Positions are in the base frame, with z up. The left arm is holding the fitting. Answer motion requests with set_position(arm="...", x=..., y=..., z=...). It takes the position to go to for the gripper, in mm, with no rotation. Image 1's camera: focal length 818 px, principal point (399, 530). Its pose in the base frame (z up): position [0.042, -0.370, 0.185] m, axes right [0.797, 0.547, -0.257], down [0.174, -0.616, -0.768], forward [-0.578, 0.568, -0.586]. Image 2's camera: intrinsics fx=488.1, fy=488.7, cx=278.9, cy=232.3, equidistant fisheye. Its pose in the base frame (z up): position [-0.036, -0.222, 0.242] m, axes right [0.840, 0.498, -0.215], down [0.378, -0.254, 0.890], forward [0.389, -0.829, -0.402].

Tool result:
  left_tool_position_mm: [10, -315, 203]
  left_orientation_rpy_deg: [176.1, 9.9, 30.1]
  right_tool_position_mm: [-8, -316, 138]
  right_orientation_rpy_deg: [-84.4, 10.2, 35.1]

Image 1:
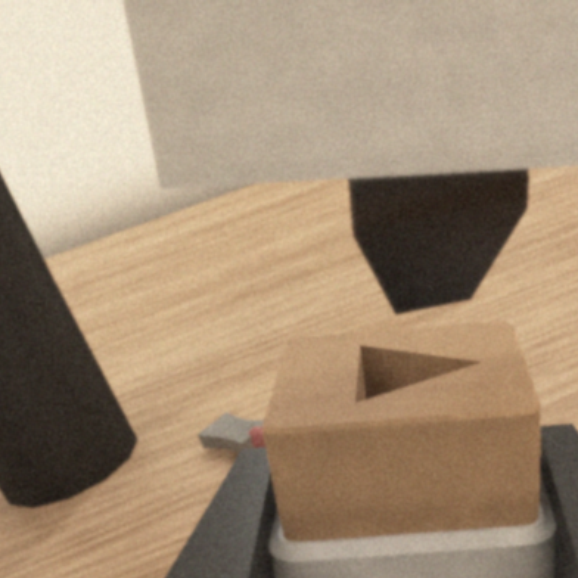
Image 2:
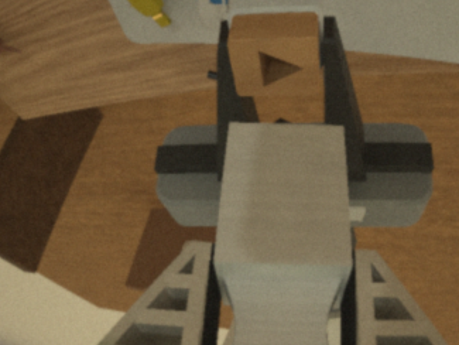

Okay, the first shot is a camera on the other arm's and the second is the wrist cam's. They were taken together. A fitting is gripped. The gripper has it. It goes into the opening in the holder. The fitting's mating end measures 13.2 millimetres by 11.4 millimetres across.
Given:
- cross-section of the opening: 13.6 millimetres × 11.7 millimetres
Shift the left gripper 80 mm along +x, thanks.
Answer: set_position(arm="left", x=90, y=-315, z=203)

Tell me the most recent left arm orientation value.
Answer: [176.1, 9.9, 30.1]
